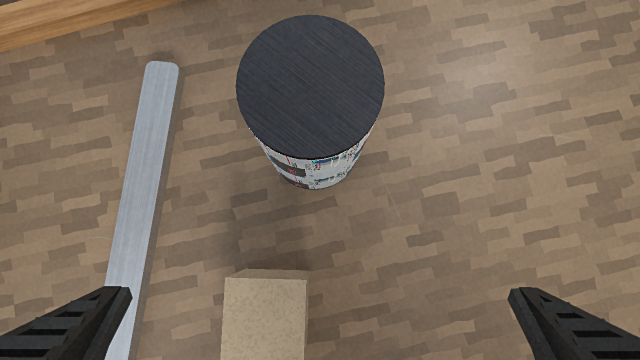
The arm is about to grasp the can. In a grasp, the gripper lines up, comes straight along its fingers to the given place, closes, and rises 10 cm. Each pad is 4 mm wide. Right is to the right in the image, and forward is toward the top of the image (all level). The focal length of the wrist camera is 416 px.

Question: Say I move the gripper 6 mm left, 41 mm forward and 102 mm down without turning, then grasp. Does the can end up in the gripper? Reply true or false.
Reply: false
